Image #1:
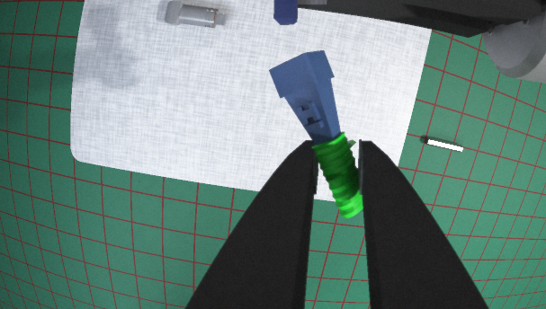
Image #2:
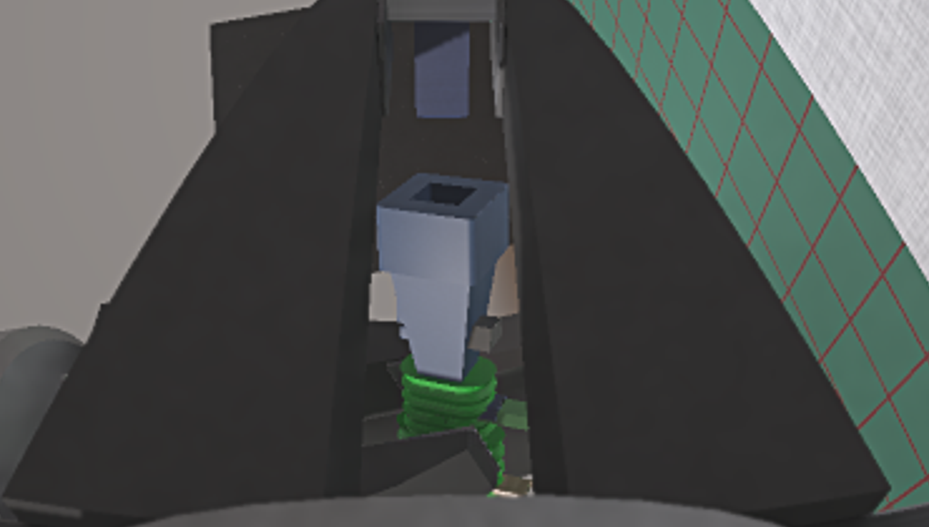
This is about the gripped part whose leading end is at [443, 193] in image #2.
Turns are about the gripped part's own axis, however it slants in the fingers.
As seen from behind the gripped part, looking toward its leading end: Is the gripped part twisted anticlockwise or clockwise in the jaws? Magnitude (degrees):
anticlockwise, 22.6°

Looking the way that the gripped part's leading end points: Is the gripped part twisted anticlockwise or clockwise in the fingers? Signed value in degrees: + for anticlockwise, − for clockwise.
22.6

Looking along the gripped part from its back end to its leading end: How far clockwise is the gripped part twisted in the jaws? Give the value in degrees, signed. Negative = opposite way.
-22.6

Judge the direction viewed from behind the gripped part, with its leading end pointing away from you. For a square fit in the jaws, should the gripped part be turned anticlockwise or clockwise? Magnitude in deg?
clockwise, 22.6°
